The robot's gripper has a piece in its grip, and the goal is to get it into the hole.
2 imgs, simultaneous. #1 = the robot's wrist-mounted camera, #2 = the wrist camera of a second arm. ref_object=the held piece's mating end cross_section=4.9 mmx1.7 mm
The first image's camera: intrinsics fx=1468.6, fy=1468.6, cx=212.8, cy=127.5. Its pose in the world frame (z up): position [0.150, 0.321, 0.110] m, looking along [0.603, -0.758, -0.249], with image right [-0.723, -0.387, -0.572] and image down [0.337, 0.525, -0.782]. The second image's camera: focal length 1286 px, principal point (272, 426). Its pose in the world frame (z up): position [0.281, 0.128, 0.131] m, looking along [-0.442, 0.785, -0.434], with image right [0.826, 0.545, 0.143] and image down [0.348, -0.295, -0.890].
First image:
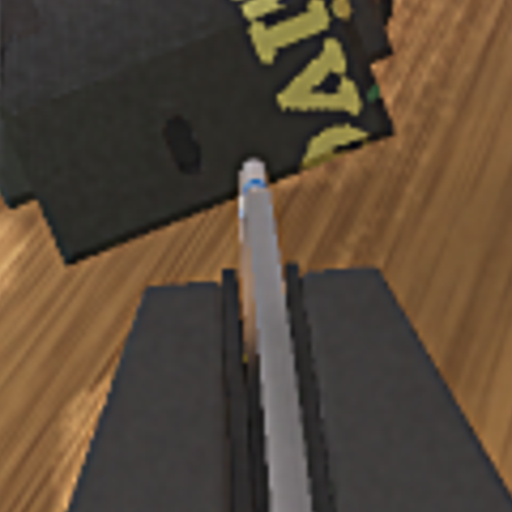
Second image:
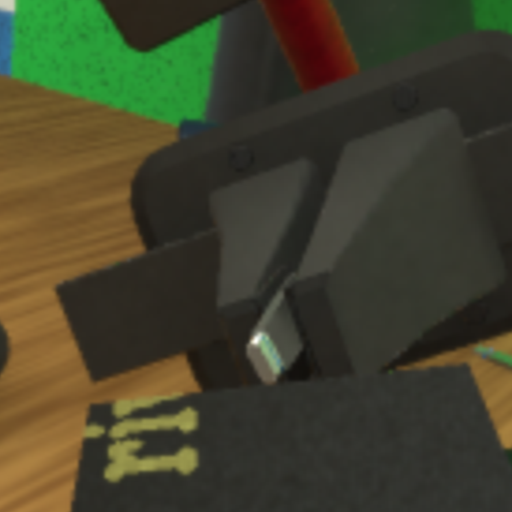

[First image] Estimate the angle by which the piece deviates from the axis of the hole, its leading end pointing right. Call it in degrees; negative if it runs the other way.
+4
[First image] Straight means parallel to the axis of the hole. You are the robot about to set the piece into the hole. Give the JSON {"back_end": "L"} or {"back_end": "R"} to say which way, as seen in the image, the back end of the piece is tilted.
{"back_end": "L"}
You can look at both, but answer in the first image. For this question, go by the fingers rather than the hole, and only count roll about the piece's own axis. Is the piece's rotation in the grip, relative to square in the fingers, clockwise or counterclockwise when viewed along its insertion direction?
Clockwise
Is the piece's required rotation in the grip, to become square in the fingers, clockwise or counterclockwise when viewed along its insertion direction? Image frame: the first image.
Counterclockwise
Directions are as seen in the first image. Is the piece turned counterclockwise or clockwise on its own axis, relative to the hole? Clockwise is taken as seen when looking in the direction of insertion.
clockwise
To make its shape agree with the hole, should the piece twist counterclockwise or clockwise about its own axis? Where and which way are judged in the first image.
counterclockwise
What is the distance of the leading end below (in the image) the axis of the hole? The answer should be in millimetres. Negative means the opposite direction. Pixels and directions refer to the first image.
-1.8
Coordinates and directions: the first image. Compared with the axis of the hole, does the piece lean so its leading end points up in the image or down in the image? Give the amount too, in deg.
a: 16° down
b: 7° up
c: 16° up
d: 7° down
c
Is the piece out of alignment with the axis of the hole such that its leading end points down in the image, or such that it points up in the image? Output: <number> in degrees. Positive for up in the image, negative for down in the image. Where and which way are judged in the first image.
+16
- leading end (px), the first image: (251, 187)
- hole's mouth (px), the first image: (184, 147)
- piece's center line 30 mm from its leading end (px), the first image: (276, 444)
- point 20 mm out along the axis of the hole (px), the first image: (204, 201)
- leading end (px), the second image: (261, 364)
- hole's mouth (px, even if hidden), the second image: (311, 471)
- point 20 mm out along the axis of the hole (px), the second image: (298, 376)
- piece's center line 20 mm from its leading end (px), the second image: (285, 326)
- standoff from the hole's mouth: 23.0 mm
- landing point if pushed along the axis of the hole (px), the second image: (270, 471)
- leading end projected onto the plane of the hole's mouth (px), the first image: (220, 126)
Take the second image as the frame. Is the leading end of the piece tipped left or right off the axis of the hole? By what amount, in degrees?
left, 9°
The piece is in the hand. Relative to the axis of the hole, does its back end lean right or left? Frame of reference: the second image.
right
